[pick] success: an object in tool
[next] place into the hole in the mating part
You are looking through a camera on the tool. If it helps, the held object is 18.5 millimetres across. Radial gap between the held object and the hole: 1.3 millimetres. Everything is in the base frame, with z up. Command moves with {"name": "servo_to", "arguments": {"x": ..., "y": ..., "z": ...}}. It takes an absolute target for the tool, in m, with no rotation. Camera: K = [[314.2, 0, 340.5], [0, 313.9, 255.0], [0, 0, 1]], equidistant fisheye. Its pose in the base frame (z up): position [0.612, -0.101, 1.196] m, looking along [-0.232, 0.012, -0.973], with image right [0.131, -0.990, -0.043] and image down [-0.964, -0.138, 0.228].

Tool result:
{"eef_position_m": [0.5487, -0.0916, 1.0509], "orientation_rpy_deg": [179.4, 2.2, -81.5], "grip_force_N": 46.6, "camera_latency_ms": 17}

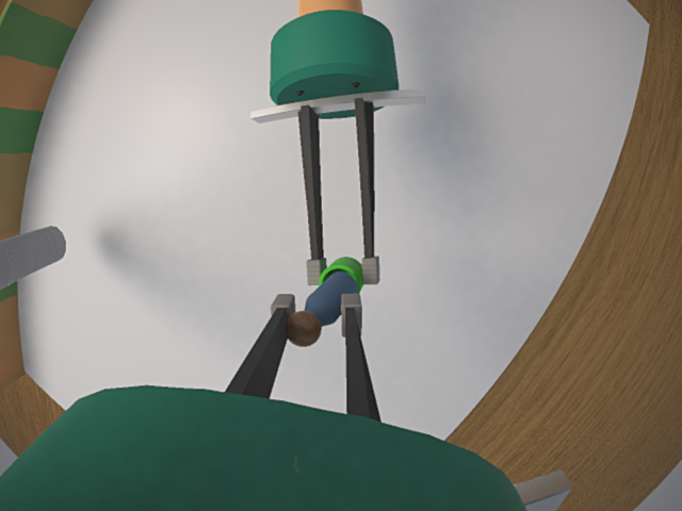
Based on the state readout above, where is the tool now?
[0.5487, -0.0916, 1.0509]
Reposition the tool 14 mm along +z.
{"name": "servo_to", "arguments": {"x": 0.5487, "y": -0.0916, "z": 1.0649}}
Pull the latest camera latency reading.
17 ms
